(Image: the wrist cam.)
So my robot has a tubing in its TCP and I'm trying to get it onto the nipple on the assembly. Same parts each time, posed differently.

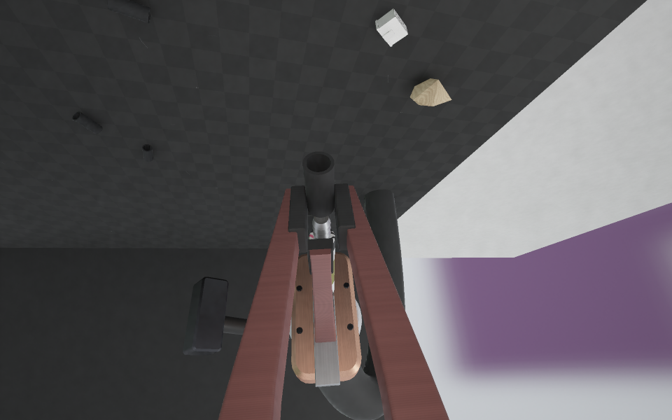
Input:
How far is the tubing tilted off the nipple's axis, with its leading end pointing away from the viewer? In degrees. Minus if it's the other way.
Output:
0
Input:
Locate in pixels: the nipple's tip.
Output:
(321, 217)

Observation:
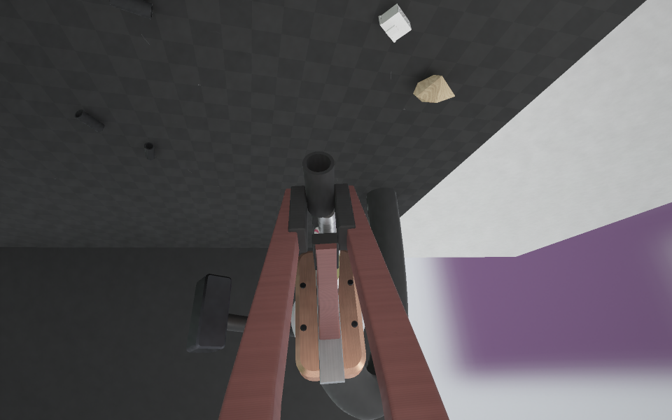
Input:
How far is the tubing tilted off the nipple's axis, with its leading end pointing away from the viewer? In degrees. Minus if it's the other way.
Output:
0
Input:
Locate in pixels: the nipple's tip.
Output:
(326, 211)

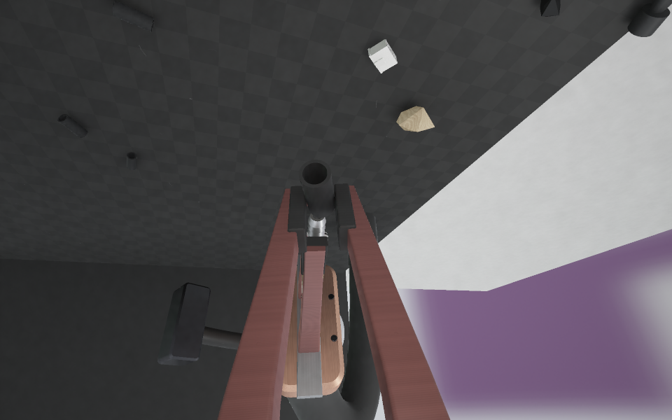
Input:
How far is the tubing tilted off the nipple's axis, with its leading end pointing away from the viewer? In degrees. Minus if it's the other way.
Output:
+16
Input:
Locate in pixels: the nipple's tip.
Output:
(317, 215)

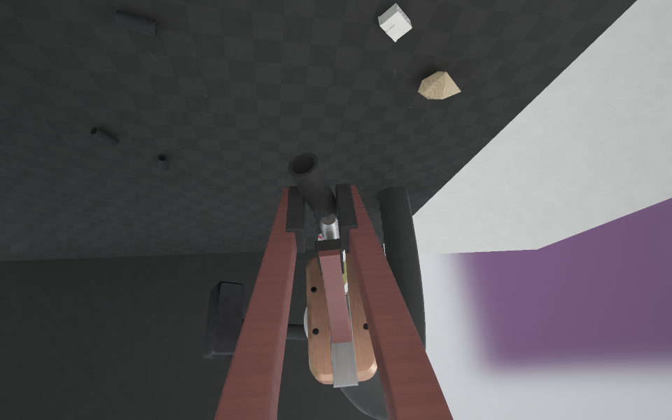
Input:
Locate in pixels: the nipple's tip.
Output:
(328, 218)

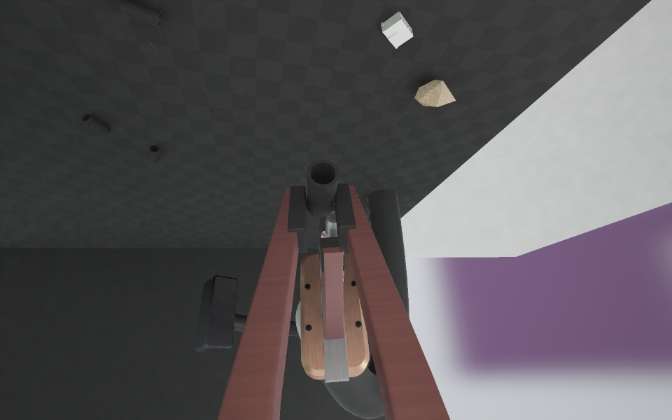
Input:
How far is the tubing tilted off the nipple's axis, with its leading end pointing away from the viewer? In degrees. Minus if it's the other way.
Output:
+11
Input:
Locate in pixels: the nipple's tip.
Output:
(333, 217)

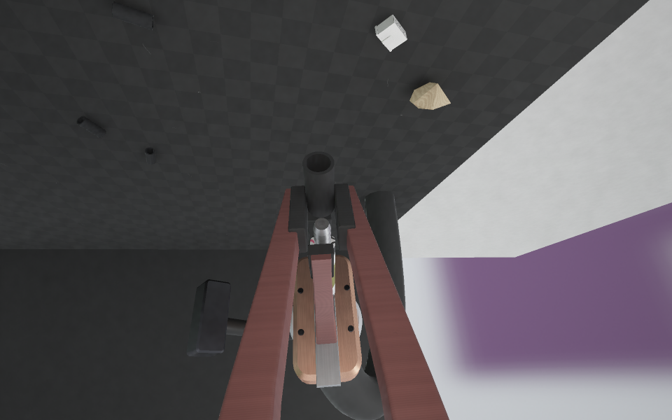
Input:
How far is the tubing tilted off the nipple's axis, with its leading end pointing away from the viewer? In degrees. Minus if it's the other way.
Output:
0
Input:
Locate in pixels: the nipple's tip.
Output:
(321, 223)

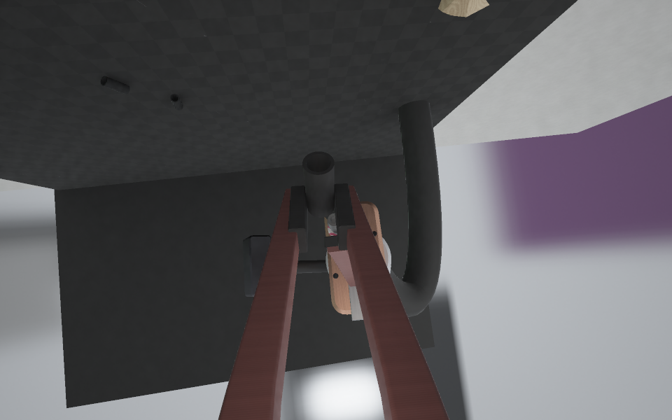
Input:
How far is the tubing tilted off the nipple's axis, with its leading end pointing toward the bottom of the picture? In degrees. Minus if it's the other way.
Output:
+19
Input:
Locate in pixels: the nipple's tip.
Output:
(334, 219)
